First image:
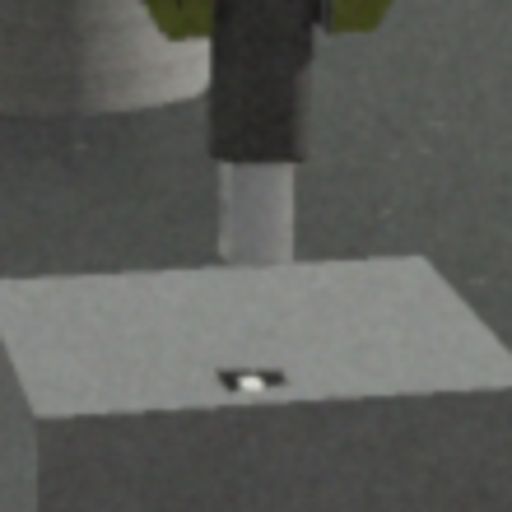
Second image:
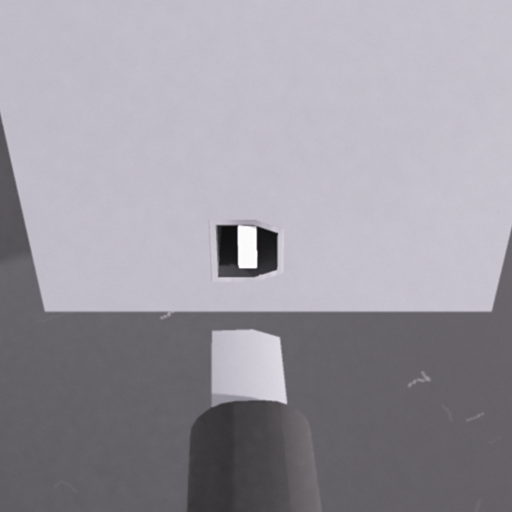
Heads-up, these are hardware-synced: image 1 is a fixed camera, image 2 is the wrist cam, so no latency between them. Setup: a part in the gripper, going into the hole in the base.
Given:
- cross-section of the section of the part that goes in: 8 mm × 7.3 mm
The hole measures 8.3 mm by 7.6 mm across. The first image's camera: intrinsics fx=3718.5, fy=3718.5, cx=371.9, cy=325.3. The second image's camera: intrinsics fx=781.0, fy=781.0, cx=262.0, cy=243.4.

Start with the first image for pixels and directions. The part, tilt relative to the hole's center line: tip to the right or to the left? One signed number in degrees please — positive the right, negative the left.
-2

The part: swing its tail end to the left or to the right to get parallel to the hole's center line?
Left

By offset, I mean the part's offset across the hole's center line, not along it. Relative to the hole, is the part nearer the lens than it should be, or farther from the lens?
Nearer

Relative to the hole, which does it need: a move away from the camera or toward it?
away

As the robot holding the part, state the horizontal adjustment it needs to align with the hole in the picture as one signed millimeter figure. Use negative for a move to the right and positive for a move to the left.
+0.6 mm

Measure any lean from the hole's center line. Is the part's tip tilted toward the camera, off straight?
Yes.

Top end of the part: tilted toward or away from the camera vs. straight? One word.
away
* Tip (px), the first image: (256, 261)
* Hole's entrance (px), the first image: (252, 379)
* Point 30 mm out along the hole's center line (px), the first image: (249, 128)
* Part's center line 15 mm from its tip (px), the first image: (259, 132)
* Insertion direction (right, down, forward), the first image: [0.01, 0.96, 0.27]
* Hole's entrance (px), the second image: (247, 251)
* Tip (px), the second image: (246, 356)
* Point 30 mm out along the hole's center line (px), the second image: (242, 448)
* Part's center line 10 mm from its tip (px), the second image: (249, 422)
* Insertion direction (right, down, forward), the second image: [0.00, -0.60, 0.80]
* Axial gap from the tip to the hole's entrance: 15.0 mm
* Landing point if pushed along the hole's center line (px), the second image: (248, 271)
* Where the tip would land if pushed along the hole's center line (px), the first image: (258, 386)

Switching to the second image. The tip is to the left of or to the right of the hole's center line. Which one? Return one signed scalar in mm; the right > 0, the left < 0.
+0.2

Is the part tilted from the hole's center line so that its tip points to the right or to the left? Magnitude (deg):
3 degrees left

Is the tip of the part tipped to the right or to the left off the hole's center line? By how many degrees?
3 degrees left
